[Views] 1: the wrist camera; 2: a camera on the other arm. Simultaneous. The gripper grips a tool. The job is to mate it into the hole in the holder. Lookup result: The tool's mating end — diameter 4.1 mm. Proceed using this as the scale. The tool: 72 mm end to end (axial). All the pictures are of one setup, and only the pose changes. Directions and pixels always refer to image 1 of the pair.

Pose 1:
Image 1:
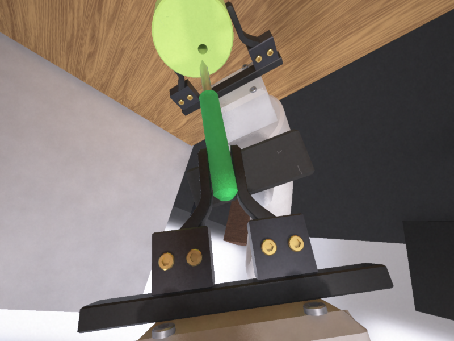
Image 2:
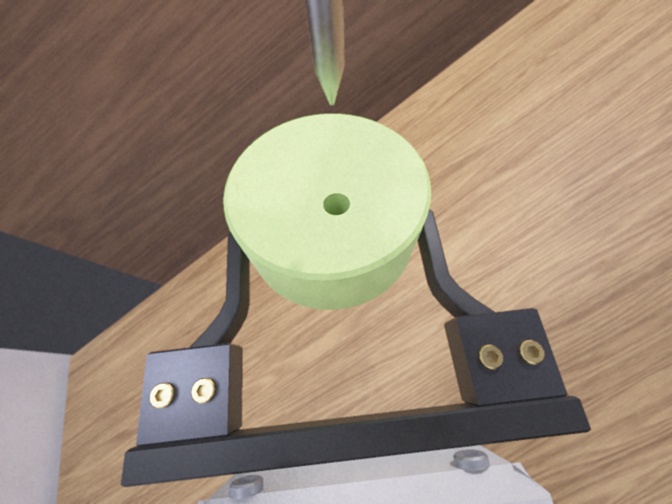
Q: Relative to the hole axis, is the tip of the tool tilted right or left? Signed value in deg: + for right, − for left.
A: -2

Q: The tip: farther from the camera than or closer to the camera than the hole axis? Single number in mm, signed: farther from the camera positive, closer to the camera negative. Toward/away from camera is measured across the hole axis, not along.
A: -3.8
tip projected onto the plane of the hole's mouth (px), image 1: [199, 42]

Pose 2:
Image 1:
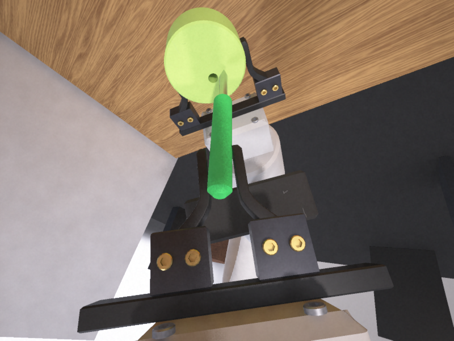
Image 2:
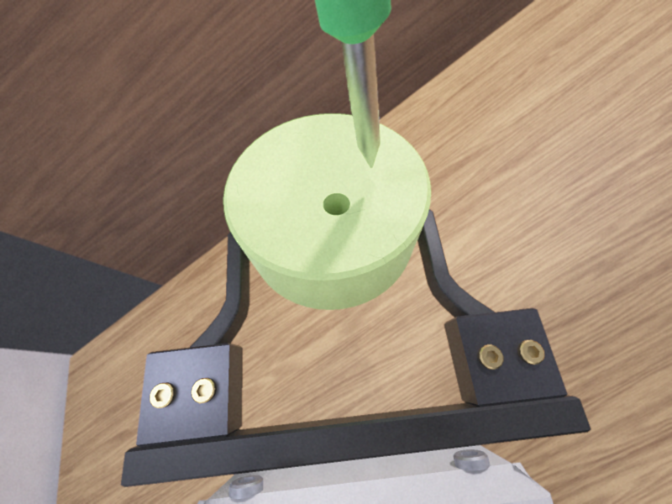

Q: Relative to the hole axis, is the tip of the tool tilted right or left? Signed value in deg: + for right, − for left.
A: 8

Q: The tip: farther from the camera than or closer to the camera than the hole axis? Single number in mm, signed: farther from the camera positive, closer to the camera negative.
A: -5.7
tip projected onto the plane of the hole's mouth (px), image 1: [223, 65]
